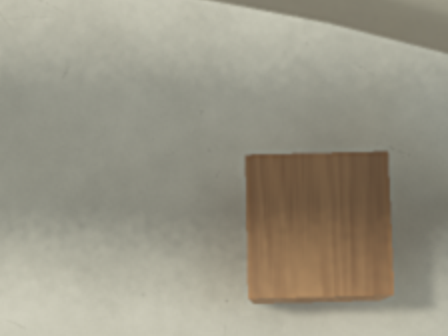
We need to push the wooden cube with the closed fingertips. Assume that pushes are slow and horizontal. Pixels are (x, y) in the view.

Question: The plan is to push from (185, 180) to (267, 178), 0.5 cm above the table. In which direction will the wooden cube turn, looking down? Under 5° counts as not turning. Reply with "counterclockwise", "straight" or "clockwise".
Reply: clockwise

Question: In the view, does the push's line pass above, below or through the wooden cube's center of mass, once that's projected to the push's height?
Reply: Above it

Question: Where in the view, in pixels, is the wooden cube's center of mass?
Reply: (316, 232)
